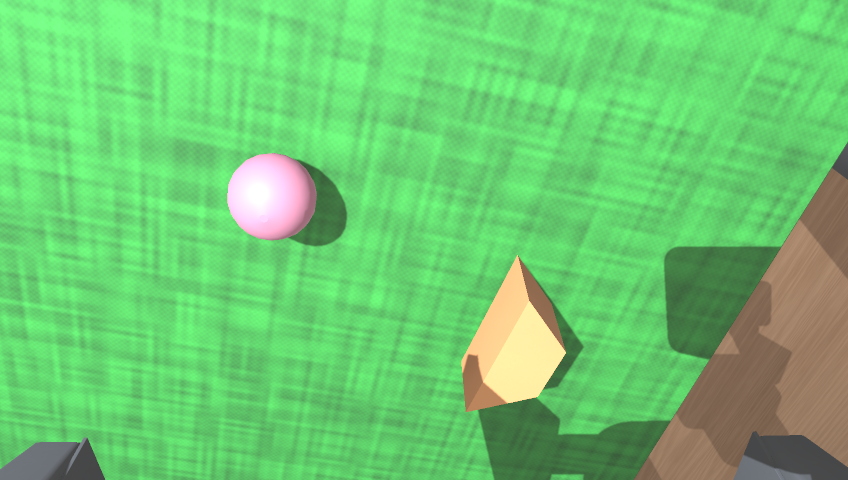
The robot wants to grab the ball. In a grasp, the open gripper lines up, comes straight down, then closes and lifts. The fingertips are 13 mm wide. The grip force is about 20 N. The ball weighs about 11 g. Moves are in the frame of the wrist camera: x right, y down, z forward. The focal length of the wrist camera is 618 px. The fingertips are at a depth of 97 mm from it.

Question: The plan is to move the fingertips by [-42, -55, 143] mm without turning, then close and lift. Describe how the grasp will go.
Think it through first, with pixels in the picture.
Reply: Open fingertips: [186, 189] and [446, 187]
Their height above the table: 11 mm
Way in: clear.
The fingers overlap it by 22 mm from their tips.
Width at the pads: 32 mm
Once gripped, the pads press on it head-on.
Weight: about 11 g
Center of mass: [272, 196], 1 mm horizontally from the middle of where it's gripped
The pads can hold that.
Answer: It's held firmly, and lifts cleanly.

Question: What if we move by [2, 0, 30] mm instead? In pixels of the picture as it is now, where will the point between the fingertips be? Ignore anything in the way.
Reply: [429, 410]

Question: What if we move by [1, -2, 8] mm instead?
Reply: [427, 434]

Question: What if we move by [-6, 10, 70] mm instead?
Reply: [398, 405]

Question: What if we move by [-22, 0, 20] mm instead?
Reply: [304, 424]

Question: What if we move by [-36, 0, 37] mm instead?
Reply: [258, 400]

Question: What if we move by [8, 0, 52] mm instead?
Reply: [455, 384]
